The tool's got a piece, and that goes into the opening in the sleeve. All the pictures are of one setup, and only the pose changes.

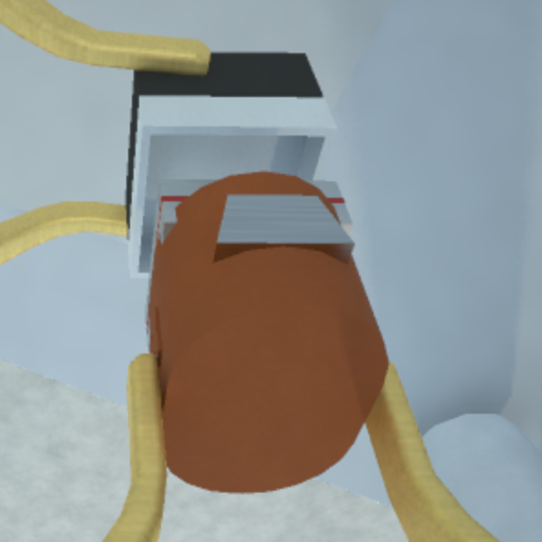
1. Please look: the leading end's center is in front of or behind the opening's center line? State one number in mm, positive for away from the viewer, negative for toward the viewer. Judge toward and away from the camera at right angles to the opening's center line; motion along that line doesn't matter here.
0.0

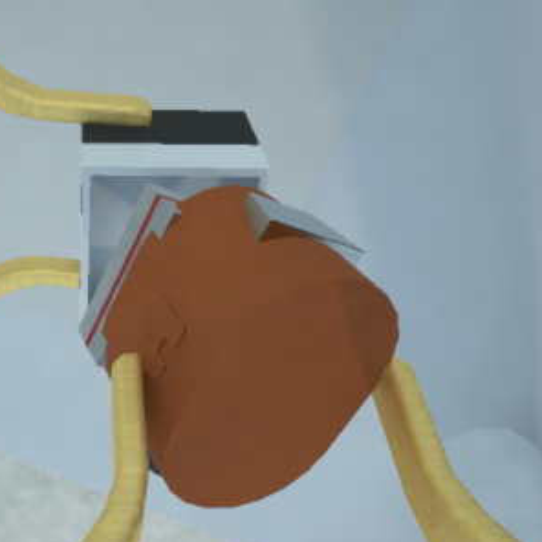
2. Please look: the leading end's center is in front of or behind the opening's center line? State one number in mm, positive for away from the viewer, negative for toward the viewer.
-0.1

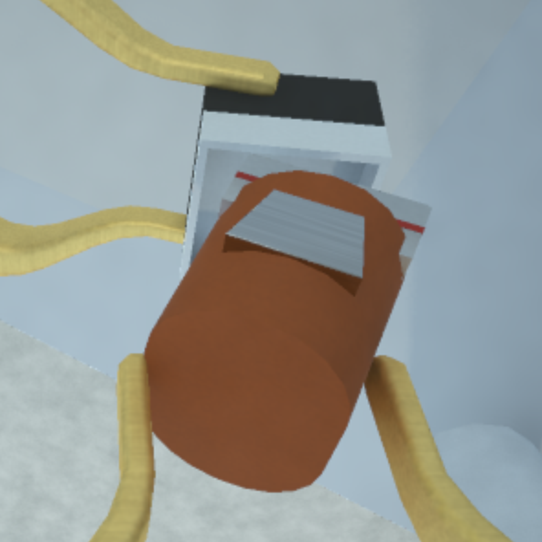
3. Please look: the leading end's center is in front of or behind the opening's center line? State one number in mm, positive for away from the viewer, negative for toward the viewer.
-5.3

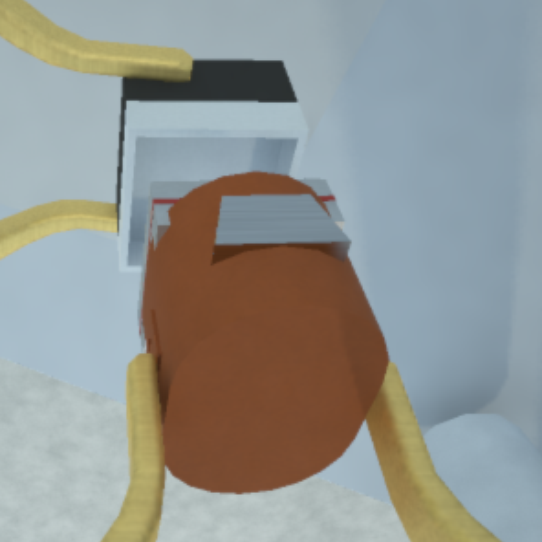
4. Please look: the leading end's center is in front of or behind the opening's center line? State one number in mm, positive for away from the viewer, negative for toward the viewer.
-4.2

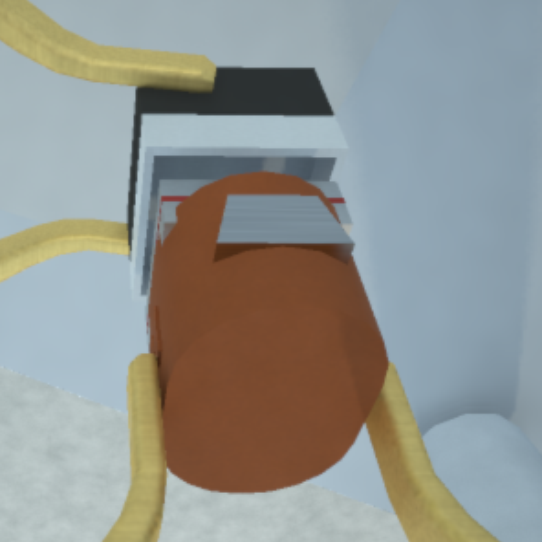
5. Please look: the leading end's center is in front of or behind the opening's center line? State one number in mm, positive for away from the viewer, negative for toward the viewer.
0.5

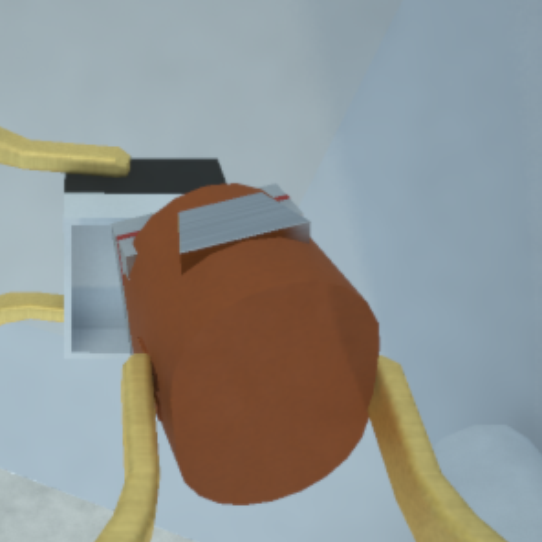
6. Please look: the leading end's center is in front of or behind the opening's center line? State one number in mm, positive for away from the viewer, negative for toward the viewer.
-7.4
